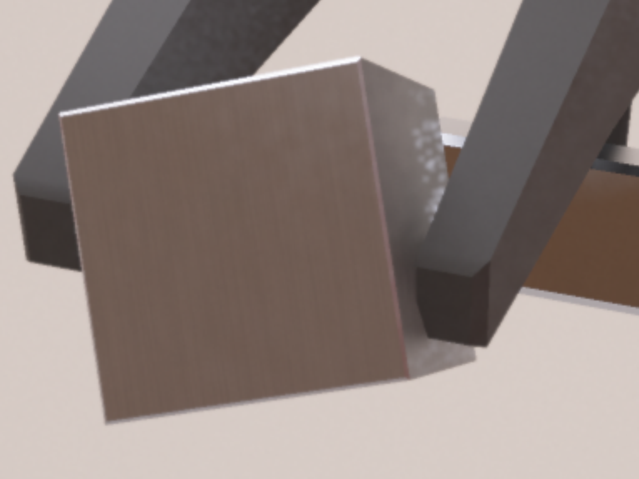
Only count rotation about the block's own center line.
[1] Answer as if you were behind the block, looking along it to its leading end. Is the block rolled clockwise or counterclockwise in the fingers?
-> clockwise
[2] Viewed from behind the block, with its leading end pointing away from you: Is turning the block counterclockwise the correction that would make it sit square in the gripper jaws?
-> yes
